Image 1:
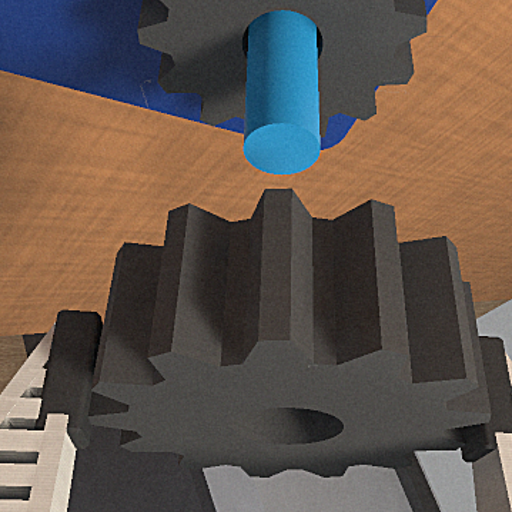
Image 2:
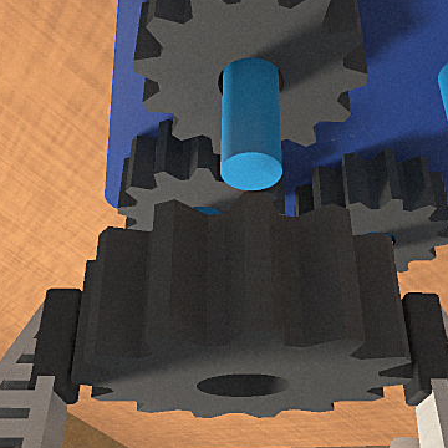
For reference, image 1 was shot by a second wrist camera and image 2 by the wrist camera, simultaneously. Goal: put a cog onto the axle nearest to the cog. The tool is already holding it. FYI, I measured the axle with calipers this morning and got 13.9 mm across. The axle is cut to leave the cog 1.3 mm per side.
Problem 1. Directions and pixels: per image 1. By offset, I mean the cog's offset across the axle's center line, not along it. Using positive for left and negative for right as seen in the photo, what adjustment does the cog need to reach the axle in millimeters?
+1.4 mm

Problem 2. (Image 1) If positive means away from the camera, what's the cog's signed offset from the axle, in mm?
+4.7 mm

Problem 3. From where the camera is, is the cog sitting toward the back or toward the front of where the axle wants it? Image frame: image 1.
back

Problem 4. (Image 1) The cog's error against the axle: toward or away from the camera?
Away

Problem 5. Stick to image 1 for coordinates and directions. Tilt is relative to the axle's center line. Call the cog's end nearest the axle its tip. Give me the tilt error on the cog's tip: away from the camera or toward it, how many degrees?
Away from the camera, 2°

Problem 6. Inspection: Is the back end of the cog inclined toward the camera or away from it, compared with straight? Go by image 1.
The back end is inclined 2° toward the camera.
